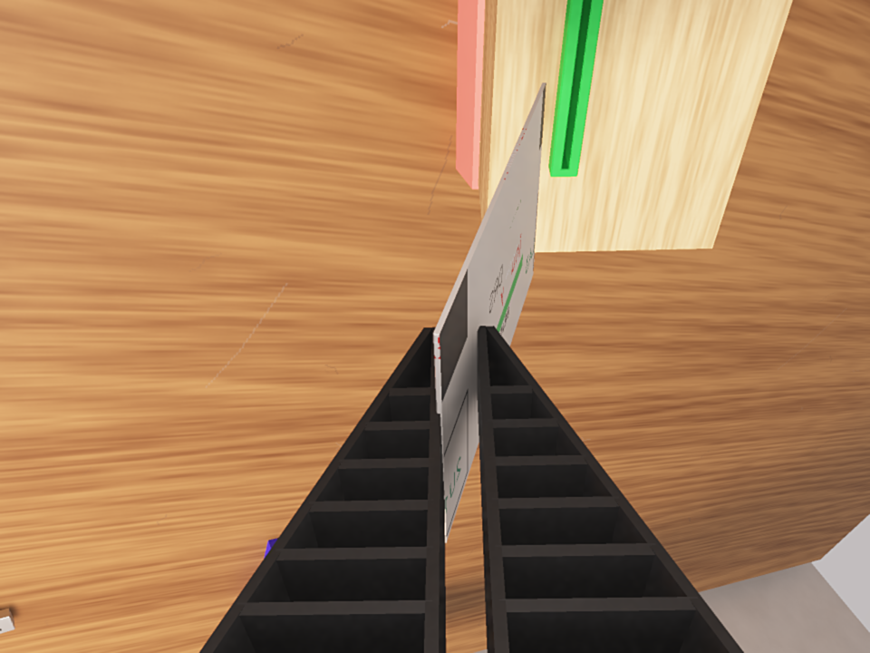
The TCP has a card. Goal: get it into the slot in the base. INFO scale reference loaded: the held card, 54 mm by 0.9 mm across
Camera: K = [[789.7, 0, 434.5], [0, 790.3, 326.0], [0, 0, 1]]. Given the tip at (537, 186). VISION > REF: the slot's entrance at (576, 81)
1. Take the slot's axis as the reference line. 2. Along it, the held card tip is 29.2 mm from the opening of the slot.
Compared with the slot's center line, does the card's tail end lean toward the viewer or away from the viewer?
Toward
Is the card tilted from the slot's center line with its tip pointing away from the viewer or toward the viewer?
Away
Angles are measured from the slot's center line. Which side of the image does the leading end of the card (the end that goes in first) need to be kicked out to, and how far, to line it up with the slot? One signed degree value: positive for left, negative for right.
15.6°
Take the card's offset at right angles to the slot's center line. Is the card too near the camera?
No
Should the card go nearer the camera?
Yes
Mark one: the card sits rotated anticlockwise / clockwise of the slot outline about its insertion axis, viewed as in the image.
anticlockwise
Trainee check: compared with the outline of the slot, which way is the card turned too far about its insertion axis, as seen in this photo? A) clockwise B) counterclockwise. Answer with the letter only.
B
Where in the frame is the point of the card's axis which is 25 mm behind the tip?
(516, 245)
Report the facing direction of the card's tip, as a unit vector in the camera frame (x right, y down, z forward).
[0.28, -0.65, 0.71]
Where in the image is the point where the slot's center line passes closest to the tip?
(595, 145)
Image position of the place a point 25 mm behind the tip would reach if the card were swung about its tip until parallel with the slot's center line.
(550, 254)
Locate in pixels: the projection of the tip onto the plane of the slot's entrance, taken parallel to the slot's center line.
(525, 121)
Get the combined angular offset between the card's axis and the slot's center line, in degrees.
18.2°
